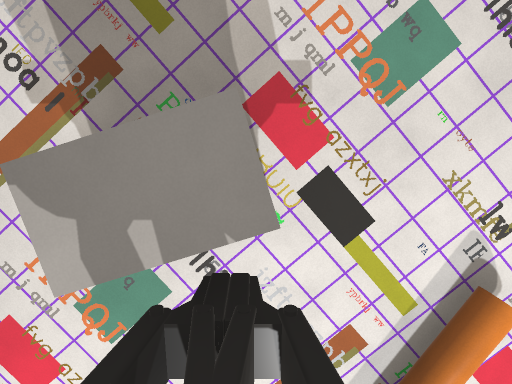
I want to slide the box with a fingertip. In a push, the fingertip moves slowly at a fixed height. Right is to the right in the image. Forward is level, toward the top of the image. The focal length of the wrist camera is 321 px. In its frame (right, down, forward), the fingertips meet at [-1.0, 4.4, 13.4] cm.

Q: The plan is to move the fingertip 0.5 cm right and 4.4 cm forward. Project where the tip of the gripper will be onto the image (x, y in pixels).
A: [242, 193]

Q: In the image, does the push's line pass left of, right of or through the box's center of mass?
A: Right of it

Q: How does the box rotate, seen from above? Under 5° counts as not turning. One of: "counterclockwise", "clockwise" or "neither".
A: counterclockwise
